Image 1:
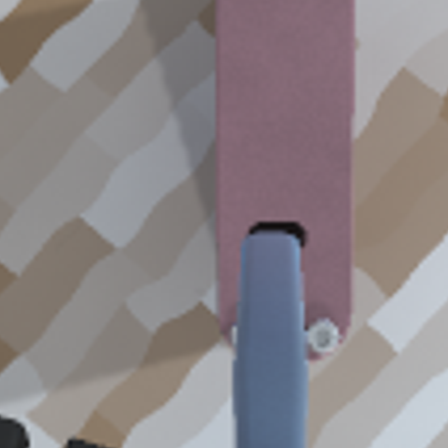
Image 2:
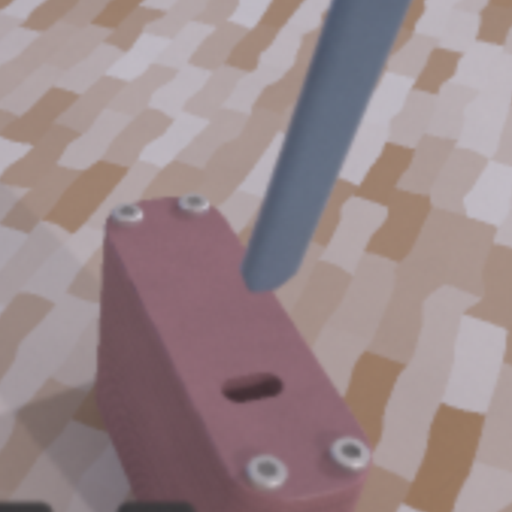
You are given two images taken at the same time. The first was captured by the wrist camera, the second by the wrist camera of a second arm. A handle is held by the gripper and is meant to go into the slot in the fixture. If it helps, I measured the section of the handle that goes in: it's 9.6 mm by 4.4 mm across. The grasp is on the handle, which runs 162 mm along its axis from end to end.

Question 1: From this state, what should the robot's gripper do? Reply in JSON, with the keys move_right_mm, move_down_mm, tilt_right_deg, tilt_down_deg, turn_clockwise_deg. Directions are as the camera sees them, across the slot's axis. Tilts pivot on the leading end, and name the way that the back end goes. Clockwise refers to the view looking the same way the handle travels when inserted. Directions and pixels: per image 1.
{"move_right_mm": 1.1, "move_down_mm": 1.4, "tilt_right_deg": 0, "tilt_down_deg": -12, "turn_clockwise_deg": 0}
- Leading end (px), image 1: (270, 239)
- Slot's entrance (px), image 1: (277, 237)
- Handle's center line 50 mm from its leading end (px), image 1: (270, 344)
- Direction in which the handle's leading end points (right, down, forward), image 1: [0.00, -0.34, 0.94]
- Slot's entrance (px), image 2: (252, 387)
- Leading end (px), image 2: (263, 284)
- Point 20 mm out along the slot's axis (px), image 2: (271, 297)
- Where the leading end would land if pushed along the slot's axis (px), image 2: (243, 382)
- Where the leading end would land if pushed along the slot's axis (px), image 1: (271, 230)
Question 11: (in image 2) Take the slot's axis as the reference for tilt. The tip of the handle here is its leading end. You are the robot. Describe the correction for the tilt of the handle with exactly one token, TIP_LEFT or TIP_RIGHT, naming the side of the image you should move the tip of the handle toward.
TIP_RIGHT
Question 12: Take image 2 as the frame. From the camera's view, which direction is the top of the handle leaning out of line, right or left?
Right
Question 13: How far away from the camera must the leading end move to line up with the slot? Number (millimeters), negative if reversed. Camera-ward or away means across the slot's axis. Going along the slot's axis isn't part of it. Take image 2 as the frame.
-0.6
